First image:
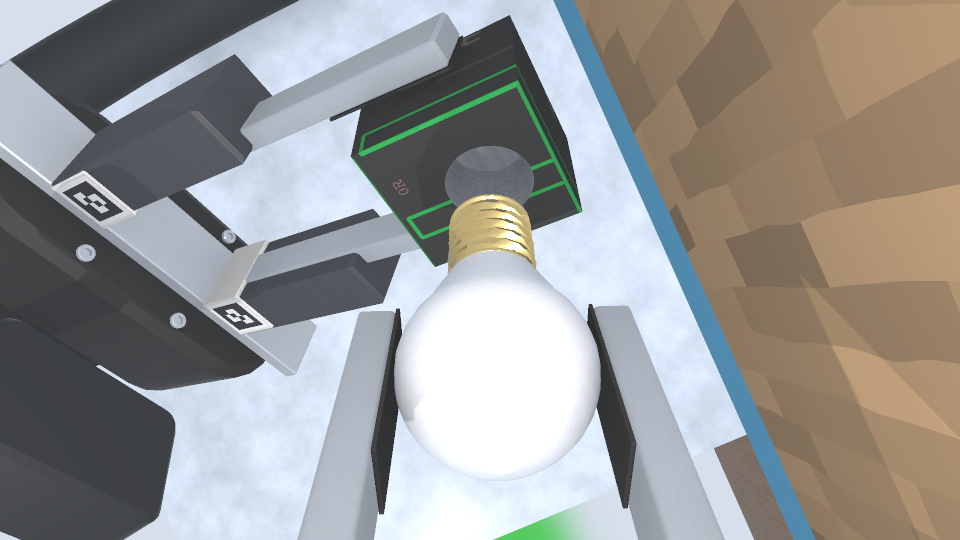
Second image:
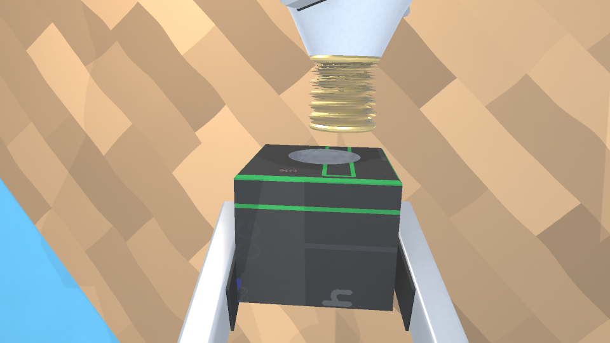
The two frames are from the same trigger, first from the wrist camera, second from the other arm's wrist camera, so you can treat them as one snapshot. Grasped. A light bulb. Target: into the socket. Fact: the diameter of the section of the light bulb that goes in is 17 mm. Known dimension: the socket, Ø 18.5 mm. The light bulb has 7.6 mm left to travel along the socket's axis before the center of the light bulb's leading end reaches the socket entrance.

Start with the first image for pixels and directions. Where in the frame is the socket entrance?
x=489, y=183
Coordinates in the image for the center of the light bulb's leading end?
x=489, y=224
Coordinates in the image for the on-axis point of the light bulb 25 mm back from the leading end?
x=494, y=317
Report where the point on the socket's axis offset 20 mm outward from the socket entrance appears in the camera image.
x=492, y=248
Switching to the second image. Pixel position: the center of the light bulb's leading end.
x=341, y=128
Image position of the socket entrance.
x=324, y=156
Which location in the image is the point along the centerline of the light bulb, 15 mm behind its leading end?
x=344, y=65
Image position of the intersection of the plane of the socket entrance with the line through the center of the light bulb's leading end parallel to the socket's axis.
x=340, y=158
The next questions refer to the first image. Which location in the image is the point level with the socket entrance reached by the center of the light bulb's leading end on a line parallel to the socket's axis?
x=488, y=201
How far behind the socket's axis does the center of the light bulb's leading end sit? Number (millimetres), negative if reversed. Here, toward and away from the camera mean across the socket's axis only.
4.7
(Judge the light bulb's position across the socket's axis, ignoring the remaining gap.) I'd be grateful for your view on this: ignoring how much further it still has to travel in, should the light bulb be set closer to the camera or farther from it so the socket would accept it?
closer
